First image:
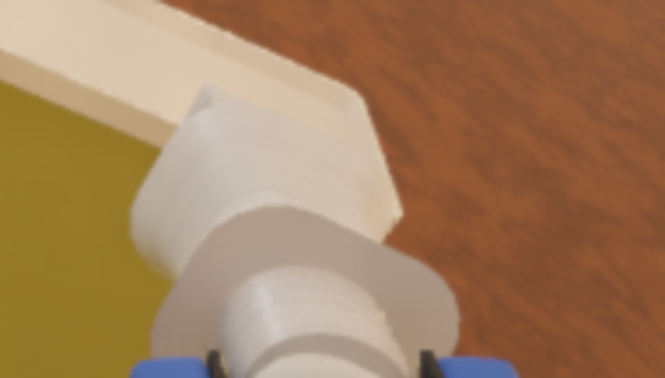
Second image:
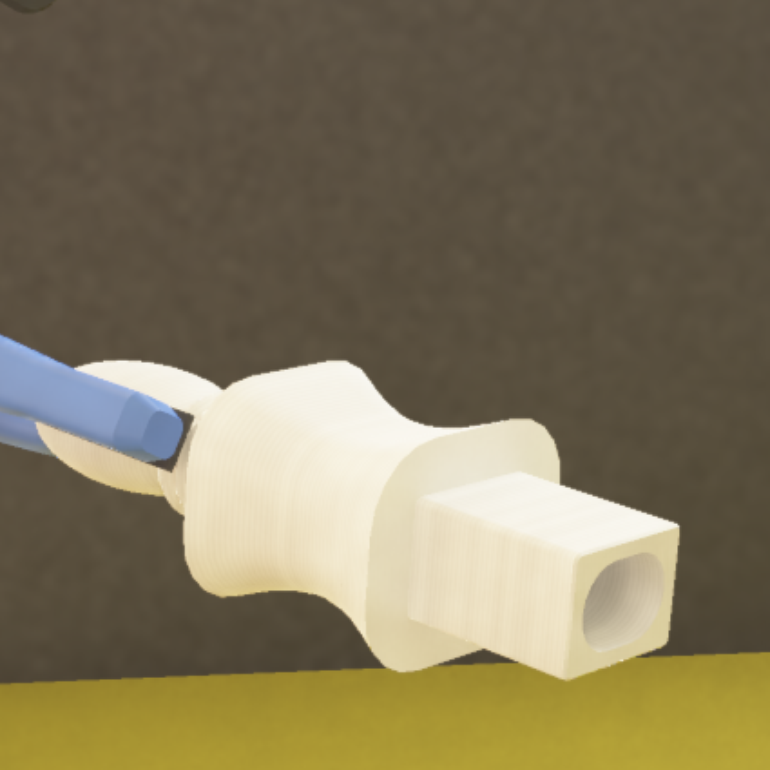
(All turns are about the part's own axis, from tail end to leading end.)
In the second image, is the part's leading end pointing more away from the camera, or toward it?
Toward
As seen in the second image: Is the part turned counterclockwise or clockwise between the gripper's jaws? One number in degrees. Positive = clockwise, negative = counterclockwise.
-27
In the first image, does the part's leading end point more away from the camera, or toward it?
Away
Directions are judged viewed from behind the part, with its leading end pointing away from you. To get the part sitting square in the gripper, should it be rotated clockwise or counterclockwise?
Counterclockwise
